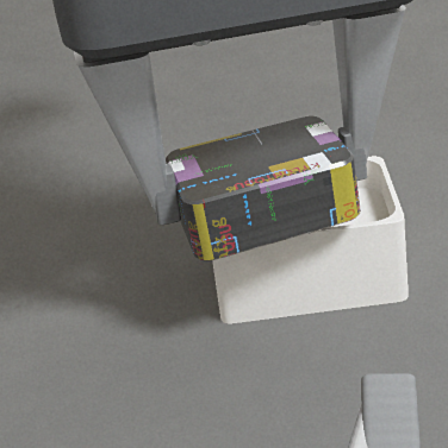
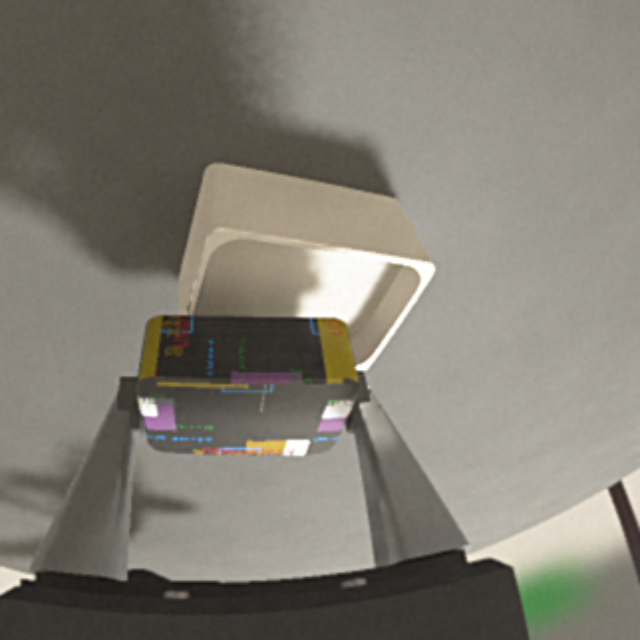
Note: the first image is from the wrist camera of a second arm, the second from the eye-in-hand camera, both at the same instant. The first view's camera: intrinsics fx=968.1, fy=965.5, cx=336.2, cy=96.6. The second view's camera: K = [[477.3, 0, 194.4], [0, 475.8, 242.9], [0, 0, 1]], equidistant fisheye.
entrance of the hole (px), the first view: [302, 196]
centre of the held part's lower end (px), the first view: [266, 212]
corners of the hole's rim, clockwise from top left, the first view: [214, 176], [377, 157], [399, 218], [214, 241]
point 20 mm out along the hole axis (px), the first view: [297, 146]
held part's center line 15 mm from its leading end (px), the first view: [260, 173]
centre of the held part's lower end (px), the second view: [244, 360]
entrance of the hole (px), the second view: [303, 315]
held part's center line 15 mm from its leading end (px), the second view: [245, 402]
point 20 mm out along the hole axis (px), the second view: [314, 371]
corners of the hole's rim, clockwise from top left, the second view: [215, 233], [431, 268], [362, 370], [180, 353]
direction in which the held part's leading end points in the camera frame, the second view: [0.05, -0.63, 0.77]
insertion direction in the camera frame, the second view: [0.00, -0.63, 0.77]
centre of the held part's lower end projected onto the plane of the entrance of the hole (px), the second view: [243, 348]
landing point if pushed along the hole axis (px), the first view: [268, 225]
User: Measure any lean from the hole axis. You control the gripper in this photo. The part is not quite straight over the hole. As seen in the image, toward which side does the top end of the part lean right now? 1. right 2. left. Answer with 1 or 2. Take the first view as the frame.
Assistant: 2
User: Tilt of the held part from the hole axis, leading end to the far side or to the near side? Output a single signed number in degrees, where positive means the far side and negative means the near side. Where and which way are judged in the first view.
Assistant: 0.7
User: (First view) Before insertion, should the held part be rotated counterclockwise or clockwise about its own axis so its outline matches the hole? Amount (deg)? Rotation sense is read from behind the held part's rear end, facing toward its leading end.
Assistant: 12.4° clockwise
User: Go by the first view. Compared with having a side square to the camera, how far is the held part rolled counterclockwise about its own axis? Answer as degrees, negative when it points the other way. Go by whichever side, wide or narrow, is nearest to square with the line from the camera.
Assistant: 10.4
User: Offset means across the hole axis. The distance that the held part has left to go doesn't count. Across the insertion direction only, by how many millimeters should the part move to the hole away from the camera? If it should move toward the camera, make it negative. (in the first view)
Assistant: +17.8 mm
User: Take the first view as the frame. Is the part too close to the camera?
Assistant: Yes.
